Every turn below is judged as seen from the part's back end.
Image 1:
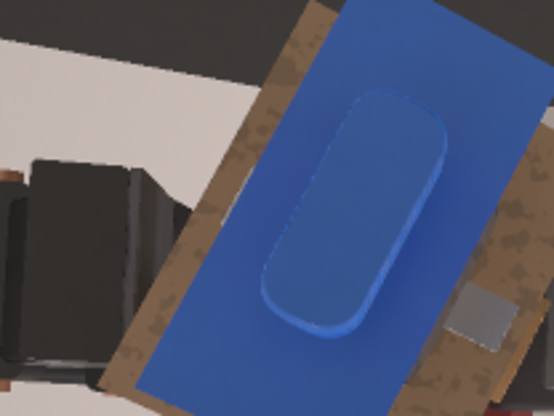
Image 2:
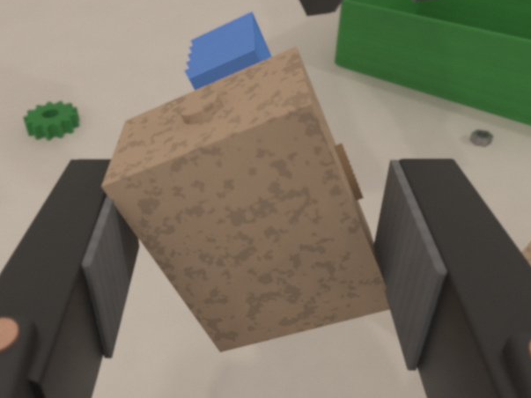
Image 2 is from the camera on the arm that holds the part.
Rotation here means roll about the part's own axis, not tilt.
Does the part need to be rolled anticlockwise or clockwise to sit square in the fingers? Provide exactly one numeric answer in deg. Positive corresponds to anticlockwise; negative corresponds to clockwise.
-23.6
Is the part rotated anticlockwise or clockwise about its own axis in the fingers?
Anticlockwise
